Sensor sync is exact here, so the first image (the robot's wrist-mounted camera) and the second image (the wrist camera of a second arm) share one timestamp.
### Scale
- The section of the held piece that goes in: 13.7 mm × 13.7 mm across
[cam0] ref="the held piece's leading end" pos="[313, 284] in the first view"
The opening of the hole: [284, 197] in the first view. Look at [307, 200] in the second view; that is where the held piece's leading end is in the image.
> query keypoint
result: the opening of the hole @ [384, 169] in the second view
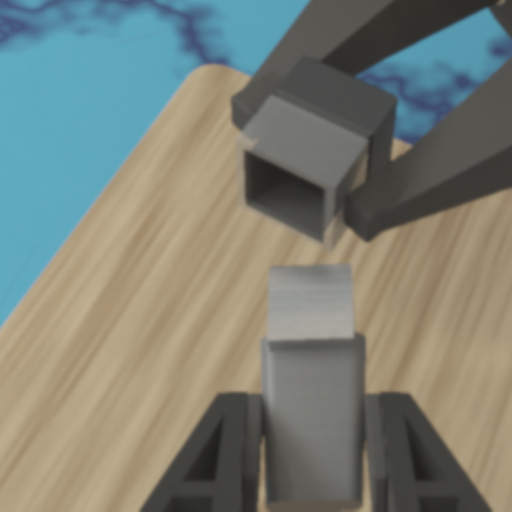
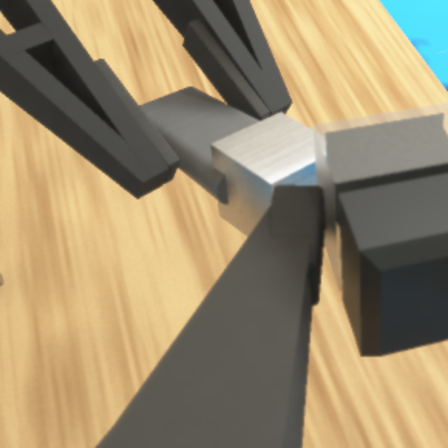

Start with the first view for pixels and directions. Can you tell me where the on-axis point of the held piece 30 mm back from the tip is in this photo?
[313, 459]
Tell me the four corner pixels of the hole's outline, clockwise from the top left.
[247, 153], [322, 190], [320, 239], [248, 203]
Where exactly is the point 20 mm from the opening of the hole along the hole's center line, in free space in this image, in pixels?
[219, 285]
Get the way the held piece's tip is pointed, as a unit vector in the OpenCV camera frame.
[0.00, -0.76, 0.65]
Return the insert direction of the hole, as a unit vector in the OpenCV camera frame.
[0.51, -0.62, 0.60]
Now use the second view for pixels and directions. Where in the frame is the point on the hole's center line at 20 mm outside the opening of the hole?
[348, 89]
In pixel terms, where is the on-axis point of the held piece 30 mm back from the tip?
[188, 124]
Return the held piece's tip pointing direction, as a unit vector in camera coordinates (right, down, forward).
[0.73, 0.44, -0.51]
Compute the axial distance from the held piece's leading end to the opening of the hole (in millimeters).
6.9 mm
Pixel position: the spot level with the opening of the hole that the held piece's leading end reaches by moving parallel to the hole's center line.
[317, 232]
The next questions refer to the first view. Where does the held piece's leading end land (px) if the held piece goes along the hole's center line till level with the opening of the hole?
[333, 254]
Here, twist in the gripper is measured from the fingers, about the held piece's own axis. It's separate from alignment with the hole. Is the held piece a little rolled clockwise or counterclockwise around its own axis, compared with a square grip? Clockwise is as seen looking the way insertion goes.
Counterclockwise
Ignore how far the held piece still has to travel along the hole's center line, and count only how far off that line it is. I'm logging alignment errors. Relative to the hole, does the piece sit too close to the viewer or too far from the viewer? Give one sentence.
It sits too far from the viewer.
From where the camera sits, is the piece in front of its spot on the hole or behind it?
behind
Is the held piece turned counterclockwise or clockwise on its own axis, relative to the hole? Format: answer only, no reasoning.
Counterclockwise
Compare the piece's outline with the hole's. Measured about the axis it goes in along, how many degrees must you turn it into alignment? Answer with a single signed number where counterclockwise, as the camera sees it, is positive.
-4.6 degrees
